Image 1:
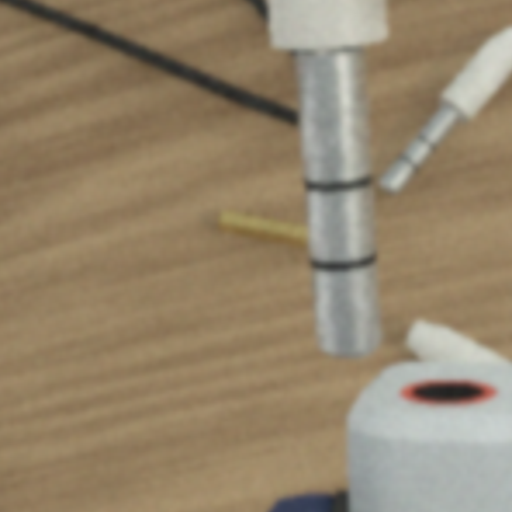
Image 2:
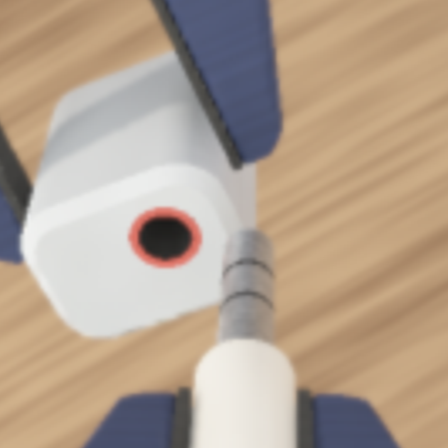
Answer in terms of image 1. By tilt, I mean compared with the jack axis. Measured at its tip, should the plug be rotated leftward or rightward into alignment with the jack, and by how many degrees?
Leftward, 3°

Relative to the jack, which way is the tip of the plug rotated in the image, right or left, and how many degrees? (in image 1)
Right, 3 degrees

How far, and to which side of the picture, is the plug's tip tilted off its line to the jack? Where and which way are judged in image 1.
3° to the right

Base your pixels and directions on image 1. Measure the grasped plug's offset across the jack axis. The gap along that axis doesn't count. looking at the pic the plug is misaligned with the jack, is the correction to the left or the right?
to the right

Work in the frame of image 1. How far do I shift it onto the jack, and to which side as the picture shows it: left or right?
9.4 mm to the right

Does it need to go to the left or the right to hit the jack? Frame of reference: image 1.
right

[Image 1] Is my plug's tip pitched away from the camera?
Yes.

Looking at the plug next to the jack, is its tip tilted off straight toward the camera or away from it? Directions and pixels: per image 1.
Its tip is tilted off away from the camera.

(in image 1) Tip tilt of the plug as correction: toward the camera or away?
As correction, the tip should be tilted 6° toward the camera.

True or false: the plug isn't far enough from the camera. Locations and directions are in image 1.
False

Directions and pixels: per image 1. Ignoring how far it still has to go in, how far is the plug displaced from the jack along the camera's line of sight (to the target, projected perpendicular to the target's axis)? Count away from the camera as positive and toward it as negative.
+5.0 mm

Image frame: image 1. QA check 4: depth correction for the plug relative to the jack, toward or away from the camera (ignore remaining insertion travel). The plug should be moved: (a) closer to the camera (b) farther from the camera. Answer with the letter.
a
